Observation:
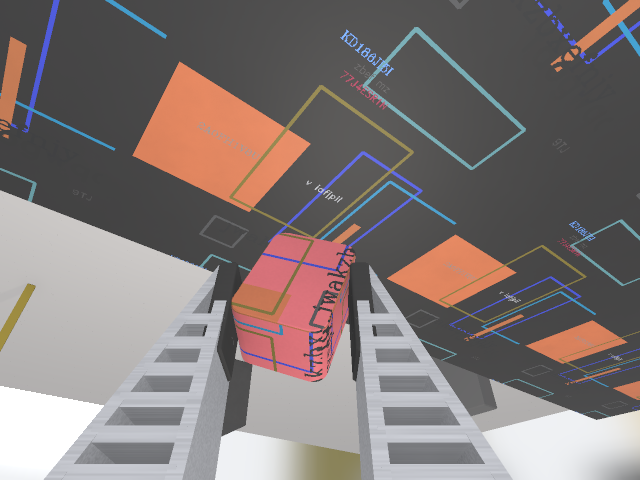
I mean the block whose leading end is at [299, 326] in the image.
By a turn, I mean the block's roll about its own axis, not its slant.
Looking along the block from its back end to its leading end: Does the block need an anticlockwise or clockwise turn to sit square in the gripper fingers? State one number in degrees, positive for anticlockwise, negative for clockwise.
+18
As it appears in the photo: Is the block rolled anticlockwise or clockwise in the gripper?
clockwise
